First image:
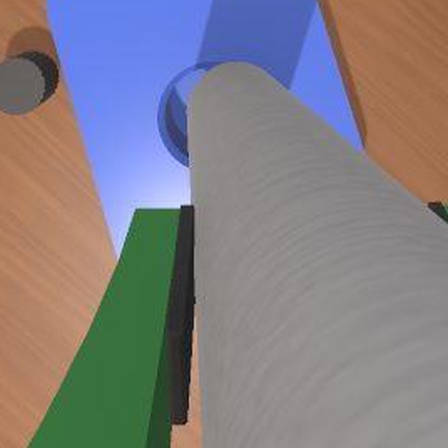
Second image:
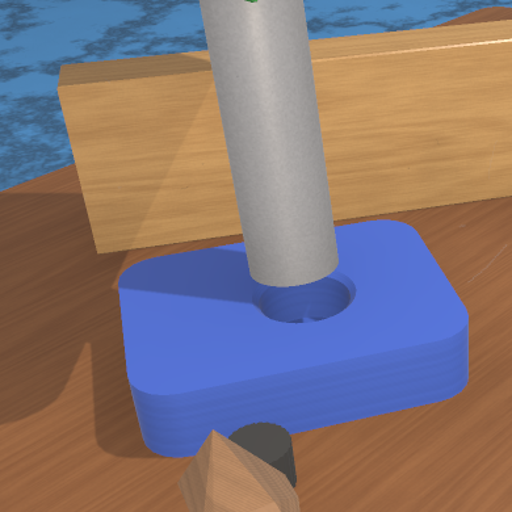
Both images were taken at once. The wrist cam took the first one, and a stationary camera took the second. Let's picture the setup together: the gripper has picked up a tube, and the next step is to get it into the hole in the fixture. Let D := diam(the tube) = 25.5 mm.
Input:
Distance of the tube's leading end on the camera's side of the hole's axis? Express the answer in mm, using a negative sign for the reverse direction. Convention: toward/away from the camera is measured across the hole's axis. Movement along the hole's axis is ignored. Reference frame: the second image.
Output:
-6.6
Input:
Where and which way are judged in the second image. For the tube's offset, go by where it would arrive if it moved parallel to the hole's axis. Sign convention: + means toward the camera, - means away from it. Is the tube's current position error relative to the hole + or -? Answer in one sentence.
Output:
The error is -.
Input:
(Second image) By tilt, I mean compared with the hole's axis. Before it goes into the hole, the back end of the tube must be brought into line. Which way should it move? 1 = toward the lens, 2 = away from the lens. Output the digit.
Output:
1
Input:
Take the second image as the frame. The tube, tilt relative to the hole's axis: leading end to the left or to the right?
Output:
Right
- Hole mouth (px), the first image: (212, 117)
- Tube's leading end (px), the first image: (236, 111)
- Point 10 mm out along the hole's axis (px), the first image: (211, 127)
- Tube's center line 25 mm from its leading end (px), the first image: (247, 134)
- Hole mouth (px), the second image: (304, 294)
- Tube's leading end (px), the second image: (294, 266)
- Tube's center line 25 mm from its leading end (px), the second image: (281, 184)
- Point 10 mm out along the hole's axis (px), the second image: (300, 263)
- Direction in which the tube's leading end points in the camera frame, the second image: [0.07, 0.87, 0.49]
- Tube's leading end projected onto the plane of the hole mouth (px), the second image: (296, 282)
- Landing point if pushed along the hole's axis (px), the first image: (236, 106)
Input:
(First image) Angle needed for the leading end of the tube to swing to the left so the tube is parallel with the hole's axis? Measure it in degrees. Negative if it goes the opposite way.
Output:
-4.8
